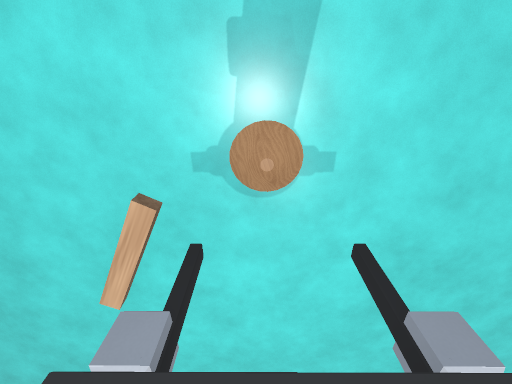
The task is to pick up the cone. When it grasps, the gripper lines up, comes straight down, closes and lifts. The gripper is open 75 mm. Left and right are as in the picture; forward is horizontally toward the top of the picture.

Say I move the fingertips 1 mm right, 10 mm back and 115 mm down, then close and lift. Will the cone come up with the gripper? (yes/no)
no

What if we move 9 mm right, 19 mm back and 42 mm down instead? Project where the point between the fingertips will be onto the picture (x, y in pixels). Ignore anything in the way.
[283, 230]

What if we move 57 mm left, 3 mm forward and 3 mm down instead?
[164, 240]

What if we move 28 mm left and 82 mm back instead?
[230, 347]
